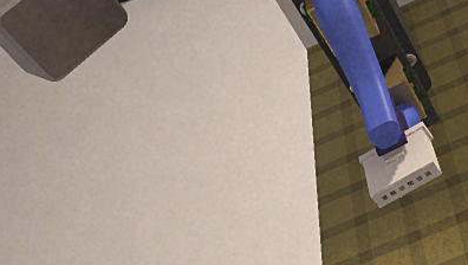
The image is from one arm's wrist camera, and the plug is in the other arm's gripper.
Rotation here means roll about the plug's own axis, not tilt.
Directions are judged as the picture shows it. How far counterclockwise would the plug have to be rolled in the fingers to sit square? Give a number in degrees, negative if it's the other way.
-5
